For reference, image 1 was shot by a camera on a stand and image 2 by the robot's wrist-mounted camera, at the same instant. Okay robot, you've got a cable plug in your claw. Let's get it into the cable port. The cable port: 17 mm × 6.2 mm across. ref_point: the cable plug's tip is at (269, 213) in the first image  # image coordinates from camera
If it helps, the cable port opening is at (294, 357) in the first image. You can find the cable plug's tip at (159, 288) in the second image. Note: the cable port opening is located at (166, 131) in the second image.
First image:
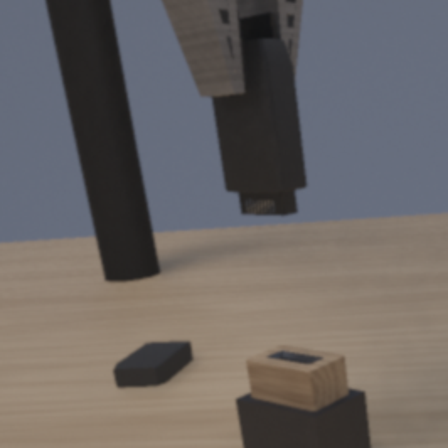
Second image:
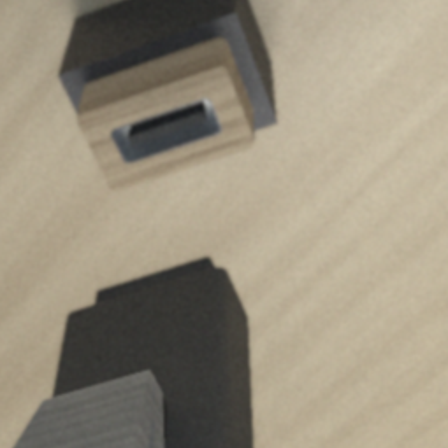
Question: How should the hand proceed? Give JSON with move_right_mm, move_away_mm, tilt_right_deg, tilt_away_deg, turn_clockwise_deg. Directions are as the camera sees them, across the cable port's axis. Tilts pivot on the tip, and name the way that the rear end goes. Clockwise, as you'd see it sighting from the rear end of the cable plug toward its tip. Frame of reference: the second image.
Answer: {"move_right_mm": -1.1, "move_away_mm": -1.9, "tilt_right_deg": 0, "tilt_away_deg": 0, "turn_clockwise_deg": 0}

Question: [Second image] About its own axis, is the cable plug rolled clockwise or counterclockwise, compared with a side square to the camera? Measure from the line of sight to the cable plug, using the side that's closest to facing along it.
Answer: counterclockwise

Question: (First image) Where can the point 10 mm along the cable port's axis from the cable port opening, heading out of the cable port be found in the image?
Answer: (290, 323)

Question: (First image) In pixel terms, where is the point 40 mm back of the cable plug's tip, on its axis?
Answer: (247, 51)

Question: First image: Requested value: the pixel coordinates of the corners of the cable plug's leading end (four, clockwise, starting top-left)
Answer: (240, 214), (256, 211), (299, 212), (283, 216)

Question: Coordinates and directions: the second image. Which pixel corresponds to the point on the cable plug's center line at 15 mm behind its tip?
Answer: (154, 359)

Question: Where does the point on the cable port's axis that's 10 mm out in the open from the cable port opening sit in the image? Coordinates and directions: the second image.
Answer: (163, 161)

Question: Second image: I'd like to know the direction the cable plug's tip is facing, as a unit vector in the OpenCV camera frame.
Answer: [-0.02, -0.61, 0.79]

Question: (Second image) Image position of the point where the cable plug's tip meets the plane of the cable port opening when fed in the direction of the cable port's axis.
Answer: (171, 142)

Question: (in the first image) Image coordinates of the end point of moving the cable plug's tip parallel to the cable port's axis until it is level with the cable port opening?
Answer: (289, 359)

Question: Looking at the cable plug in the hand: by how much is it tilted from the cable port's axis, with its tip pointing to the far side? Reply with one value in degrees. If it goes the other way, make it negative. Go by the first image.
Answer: 0.4
